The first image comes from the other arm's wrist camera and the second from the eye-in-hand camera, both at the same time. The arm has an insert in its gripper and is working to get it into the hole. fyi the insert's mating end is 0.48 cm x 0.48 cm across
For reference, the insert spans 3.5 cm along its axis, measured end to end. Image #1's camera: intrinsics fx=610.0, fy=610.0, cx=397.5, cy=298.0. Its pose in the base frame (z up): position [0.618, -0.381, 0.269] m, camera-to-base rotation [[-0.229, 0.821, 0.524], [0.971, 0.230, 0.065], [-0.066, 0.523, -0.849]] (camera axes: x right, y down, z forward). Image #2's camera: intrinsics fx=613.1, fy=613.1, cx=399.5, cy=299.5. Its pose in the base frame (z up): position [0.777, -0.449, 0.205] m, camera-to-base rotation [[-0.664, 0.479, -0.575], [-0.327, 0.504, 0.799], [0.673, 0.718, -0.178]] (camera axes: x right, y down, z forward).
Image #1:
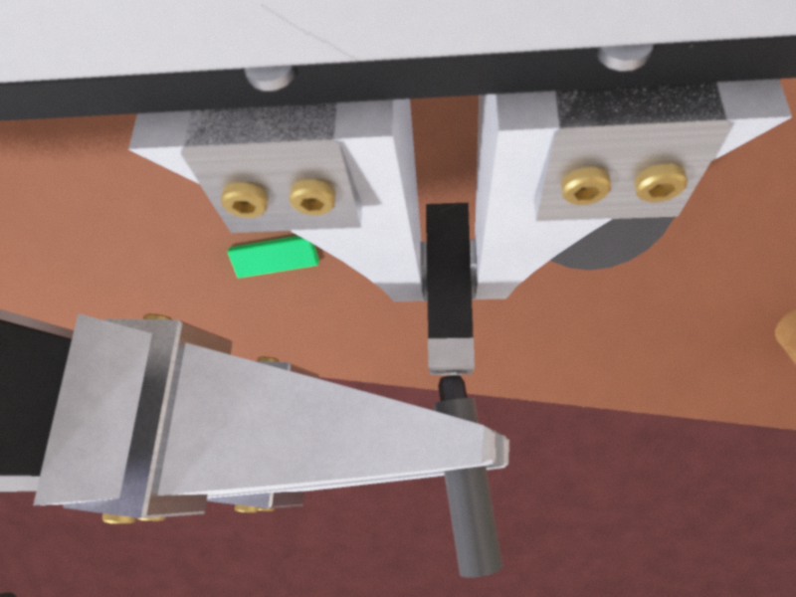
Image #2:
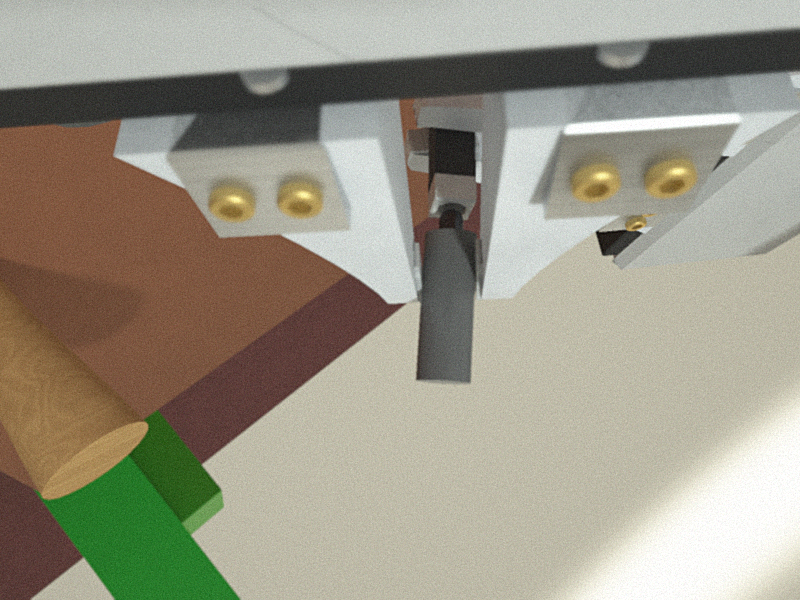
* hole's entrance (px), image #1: (451, 372)
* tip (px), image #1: (450, 376)
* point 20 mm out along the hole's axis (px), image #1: (454, 480)
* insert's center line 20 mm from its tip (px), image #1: (467, 483)
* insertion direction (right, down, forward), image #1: [0.00, -0.97, 0.25]
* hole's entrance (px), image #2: (451, 210)
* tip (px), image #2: (451, 212)
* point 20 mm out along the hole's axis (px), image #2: (452, 300)
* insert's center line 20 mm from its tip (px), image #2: (447, 307)
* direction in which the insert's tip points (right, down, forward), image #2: [0.07, -0.97, 0.21]
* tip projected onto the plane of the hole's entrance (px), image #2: (451, 209)
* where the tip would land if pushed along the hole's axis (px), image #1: (450, 372)

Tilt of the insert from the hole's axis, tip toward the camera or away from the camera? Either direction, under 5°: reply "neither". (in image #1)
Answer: neither

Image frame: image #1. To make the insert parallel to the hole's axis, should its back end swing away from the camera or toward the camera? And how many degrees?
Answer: 2° toward

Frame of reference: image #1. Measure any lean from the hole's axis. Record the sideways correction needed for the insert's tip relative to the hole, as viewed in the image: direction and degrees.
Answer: Right, 8°

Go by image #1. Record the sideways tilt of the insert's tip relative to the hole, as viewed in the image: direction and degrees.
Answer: Left, 8°

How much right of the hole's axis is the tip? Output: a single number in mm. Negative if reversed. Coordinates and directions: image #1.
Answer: -0.3

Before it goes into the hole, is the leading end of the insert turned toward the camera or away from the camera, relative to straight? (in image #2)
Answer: toward

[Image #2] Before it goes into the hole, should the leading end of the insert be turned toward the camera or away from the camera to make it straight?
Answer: away
